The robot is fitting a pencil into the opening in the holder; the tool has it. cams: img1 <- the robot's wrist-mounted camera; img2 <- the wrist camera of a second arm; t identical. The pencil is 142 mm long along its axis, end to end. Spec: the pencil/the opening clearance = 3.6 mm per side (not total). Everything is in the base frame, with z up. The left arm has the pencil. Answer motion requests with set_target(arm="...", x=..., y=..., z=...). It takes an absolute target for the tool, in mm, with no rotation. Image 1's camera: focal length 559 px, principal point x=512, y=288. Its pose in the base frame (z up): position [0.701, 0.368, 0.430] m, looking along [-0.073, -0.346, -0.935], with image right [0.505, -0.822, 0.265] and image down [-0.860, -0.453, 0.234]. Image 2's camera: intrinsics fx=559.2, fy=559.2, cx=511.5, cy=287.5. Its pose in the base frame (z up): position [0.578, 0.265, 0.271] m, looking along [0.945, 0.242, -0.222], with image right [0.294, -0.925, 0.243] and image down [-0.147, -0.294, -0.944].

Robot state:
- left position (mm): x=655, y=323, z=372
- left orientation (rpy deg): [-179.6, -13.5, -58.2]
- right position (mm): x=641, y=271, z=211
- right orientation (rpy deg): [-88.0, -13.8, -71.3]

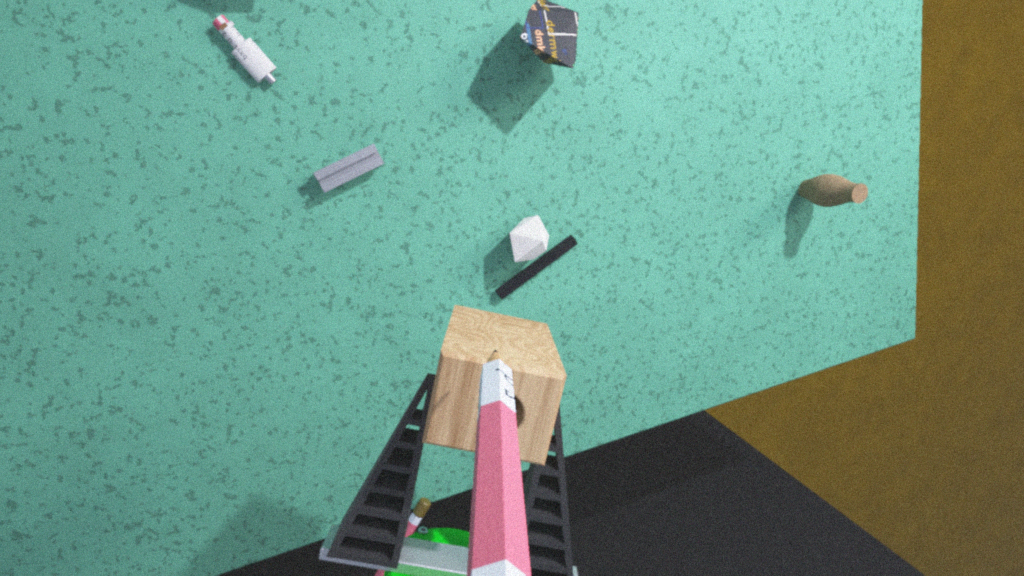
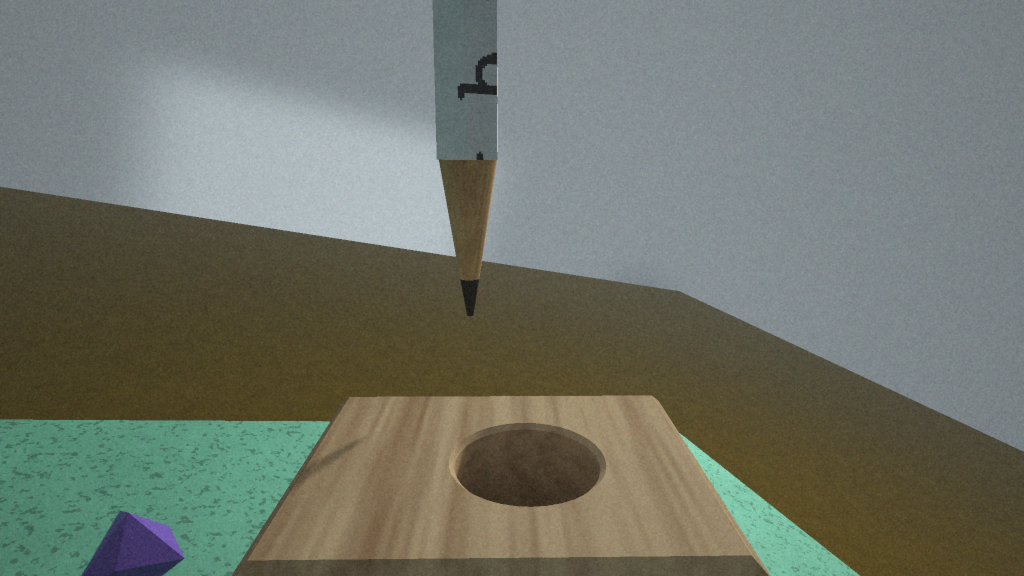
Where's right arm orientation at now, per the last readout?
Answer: [-88.0, -13.8, -71.3]
